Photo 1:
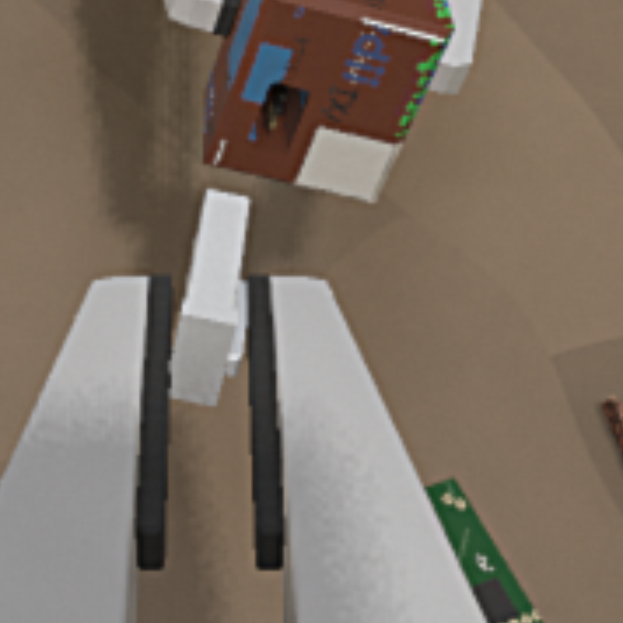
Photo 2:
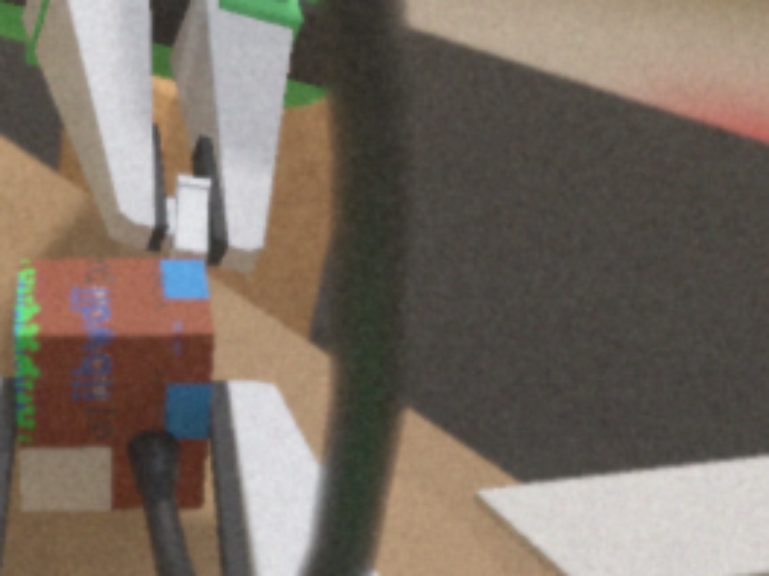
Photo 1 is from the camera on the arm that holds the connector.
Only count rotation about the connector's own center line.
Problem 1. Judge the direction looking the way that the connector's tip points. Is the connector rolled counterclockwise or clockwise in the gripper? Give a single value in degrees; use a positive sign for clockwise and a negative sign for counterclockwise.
10
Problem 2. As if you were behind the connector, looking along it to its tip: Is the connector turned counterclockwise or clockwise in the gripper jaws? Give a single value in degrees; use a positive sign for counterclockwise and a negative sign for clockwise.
-10
